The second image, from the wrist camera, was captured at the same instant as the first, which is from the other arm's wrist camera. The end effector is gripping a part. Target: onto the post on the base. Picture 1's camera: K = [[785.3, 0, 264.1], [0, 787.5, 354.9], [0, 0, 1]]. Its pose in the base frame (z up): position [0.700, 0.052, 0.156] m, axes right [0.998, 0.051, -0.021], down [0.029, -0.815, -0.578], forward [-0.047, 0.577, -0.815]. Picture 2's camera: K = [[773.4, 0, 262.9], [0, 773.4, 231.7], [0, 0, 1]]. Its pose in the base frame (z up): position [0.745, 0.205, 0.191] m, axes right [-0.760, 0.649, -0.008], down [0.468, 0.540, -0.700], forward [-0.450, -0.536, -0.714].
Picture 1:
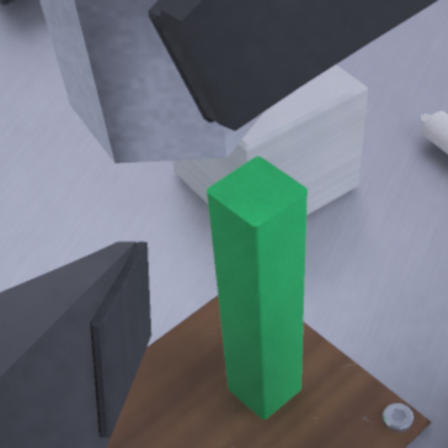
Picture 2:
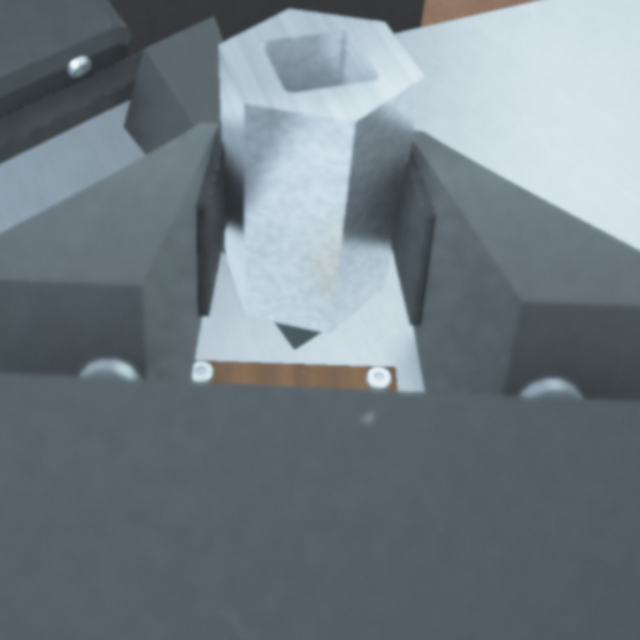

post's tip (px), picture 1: (256, 190)
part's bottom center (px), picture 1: (174, 101)
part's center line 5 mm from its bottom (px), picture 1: (169, 69)
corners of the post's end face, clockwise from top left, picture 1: (204, 190), (258, 154), (309, 189), (255, 228)
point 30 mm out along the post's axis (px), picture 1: (250, 27)
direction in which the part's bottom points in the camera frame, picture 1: [0.04, 0.58, 0.81]
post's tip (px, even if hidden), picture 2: (298, 420)
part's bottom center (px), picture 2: (304, 271)
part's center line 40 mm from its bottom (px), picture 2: (317, 77)
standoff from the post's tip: 25.4 mm
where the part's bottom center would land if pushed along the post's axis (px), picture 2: (300, 356)
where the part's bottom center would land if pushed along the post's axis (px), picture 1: (192, 233)

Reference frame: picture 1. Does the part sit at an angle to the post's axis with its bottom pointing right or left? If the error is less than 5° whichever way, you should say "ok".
ok

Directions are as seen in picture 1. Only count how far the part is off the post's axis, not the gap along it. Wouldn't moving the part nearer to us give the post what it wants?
No

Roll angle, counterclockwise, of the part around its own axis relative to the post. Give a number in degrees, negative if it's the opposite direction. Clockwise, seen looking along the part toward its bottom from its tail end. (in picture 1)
+18

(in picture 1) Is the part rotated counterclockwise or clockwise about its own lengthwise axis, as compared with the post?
counterclockwise
